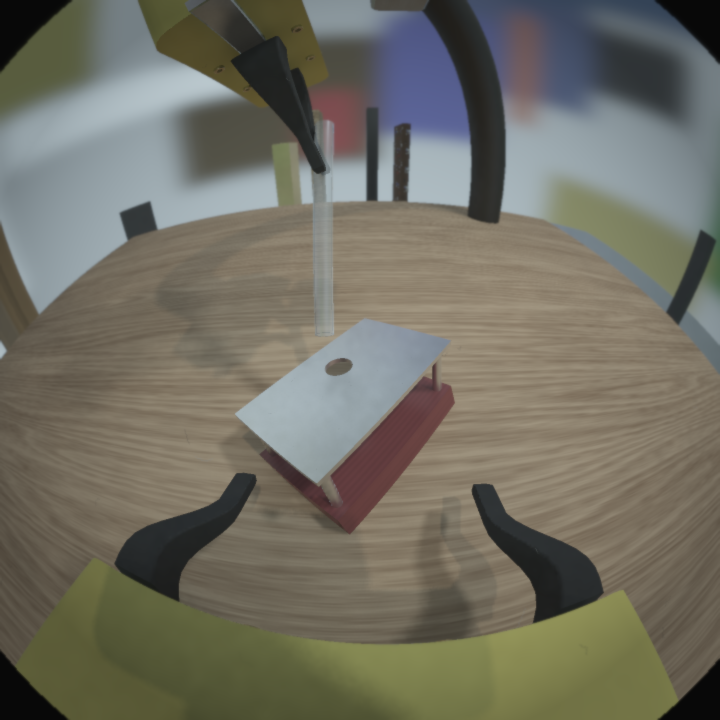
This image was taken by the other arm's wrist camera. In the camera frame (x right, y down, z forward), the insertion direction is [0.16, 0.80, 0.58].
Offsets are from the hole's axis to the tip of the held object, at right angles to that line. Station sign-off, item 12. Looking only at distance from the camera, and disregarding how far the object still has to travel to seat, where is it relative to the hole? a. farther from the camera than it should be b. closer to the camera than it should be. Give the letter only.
a
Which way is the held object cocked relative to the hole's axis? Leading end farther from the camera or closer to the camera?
closer
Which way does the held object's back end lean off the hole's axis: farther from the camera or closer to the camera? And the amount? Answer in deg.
farther, 16°
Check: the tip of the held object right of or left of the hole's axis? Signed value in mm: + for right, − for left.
-2.5
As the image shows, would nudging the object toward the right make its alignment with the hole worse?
No
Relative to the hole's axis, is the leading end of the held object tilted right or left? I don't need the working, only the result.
left
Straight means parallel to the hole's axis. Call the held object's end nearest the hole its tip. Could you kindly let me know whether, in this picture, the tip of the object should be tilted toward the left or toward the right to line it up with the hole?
The tip should be tilted toward the right.
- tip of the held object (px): (324, 334)
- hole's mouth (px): (338, 366)
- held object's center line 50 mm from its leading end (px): (322, 223)
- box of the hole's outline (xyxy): [324, 358, 352, 375]
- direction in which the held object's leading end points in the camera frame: [0.00, 0.95, 0.30]
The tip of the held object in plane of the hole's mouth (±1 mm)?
no
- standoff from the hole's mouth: 15.8 mm
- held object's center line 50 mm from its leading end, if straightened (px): (297, 226)
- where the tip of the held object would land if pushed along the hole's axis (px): (332, 362)
